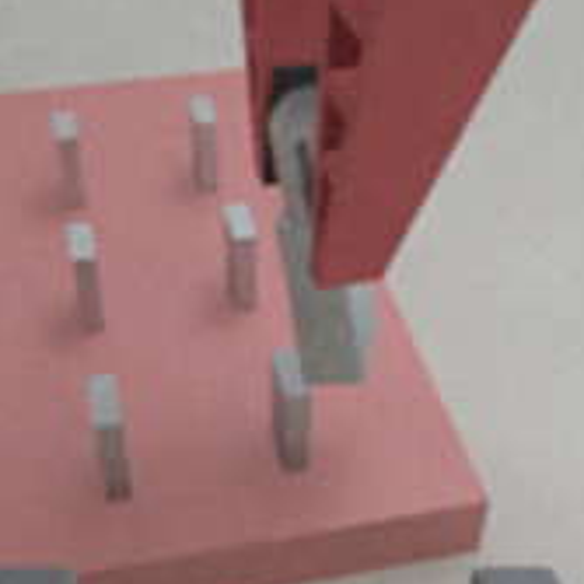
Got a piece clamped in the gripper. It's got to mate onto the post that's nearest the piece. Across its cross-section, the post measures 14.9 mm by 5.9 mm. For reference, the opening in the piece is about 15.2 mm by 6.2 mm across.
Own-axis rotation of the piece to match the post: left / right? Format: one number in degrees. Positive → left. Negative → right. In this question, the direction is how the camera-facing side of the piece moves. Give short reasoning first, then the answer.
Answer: Across its bottom, its midline runs from [313, 353] to [373, 352]
Matched to the post, that would run from [313, 361] to [372, 345]
So it's rolled about 24° left
=> -24
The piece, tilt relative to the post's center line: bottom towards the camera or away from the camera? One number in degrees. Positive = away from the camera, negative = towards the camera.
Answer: -5
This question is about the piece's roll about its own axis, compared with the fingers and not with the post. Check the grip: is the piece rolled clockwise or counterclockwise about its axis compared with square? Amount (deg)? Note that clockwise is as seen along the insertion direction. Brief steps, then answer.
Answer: Across its bottom, its midline runs from [313, 353] to [373, 352]
Square in the fingers, that would run from [314, 362] to [371, 343]
So it's rolled about 29° clockwise
=> clockwise, 29 degrees
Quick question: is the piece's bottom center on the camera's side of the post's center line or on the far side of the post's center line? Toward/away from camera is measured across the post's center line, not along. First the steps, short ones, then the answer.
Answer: Bottom at [343, 353], post at [290, 371]
Gap along the axis ≈ 2.0 mm
Pushed straight on, it lands at [342, 359]
Its miss has a component of 14.2 px away from the camera
Scale that way ≈ 3.14 px/mm
Offset = 14.2 / 3.14 = 4.5 mm
=> far side
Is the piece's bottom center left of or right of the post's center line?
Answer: right
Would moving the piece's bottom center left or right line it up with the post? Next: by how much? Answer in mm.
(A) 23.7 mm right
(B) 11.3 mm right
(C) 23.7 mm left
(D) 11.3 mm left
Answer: D
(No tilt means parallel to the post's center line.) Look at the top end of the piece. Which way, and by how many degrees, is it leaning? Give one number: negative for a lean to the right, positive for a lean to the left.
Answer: +10°
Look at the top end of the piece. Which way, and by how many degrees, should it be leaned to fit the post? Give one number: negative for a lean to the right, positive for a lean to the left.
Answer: -10°
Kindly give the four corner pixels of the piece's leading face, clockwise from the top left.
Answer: [322, 322], [380, 322], [366, 386], [303, 386]
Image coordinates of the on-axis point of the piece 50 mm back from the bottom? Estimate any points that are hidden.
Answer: [308, 147]
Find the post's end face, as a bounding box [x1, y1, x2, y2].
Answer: [270, 347, 312, 397]
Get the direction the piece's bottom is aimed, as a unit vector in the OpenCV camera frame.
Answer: [0.17, 0.78, 0.61]
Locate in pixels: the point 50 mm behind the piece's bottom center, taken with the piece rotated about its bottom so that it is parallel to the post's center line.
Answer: [356, 157]
